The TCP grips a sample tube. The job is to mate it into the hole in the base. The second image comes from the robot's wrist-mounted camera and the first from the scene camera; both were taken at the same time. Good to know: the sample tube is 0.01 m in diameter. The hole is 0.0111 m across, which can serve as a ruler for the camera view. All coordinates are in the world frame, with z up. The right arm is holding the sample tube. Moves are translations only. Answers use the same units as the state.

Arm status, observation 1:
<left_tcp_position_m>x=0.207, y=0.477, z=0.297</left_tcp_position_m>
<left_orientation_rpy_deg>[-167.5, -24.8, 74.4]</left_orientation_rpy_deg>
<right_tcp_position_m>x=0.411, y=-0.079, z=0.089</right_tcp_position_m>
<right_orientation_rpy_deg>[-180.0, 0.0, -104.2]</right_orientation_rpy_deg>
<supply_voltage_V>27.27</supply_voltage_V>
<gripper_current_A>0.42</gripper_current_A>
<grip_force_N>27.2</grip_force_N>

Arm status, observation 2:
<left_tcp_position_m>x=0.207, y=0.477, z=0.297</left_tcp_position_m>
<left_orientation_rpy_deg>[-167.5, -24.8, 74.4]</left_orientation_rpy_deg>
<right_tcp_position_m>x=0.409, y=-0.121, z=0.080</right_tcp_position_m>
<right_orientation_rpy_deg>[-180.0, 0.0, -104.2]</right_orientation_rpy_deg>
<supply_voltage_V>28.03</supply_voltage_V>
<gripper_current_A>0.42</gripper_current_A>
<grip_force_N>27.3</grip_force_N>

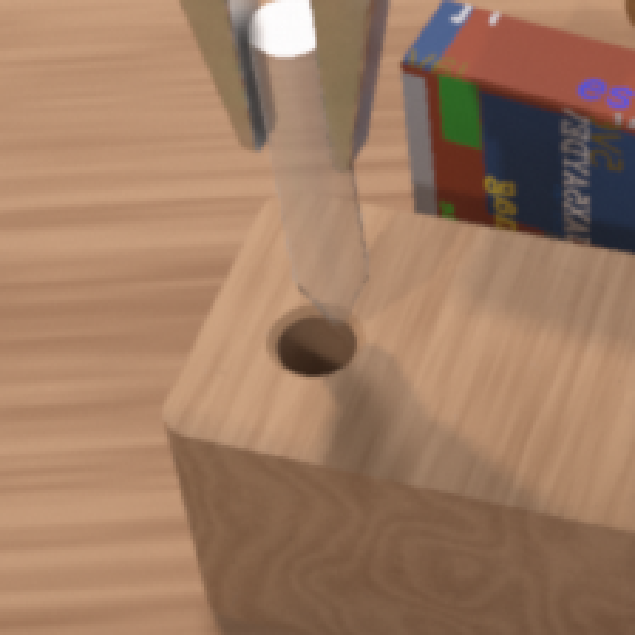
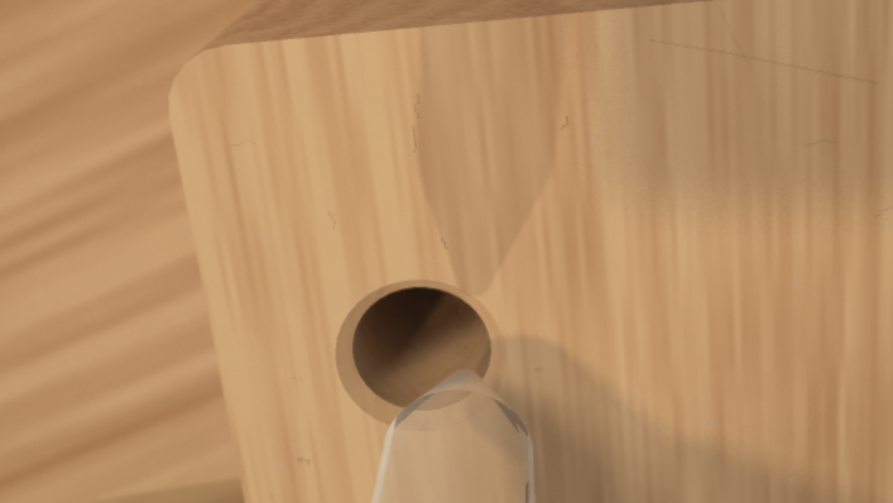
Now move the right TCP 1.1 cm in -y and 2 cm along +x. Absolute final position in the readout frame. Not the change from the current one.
x=0.429, y=-0.132, z=0.080
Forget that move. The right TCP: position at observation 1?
x=0.411, y=-0.079, z=0.089
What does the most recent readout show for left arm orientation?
[-167.5, -24.8, 74.4]
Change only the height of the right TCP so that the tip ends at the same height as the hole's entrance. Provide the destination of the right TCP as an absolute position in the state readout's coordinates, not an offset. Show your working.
Now at x=0.409, y=-0.121, z=0.080
Move by x=0.000, y=0.000, z=-0.005
x: 0.409 + 0.000 = 0.409
y: -0.121 + 0.000 = -0.121
z: 0.080 - 0.005 = 0.075
So: x=0.409, y=-0.121, z=0.075
